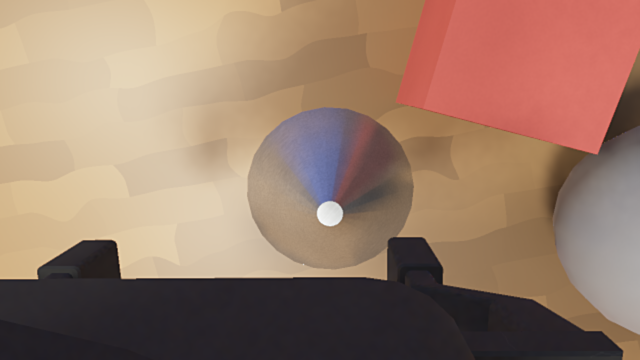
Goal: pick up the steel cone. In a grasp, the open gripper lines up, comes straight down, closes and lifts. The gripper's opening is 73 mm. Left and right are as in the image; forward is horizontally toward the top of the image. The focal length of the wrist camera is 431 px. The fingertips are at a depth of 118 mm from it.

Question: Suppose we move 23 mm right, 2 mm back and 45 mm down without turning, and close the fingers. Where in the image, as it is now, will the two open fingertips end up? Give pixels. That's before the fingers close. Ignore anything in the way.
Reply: (236, 219) and (431, 217)

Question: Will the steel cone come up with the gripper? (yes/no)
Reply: no

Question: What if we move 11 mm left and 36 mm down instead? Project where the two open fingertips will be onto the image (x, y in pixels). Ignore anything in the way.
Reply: (139, 221) and (343, 219)

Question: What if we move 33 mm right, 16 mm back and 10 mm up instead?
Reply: (235, 337) and (521, 336)
